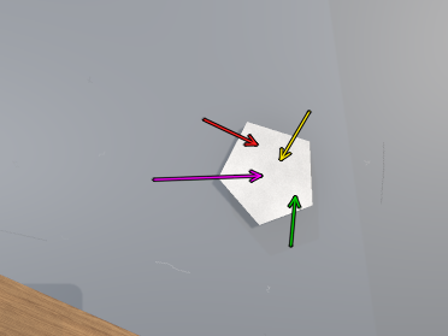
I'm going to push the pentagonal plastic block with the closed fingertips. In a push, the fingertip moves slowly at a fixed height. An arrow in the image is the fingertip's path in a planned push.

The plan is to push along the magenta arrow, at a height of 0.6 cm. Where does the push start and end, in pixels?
From (154, 179) to (260, 175)

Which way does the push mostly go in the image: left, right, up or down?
right

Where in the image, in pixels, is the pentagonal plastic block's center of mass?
(270, 175)

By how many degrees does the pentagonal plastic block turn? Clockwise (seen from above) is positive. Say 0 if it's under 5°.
0
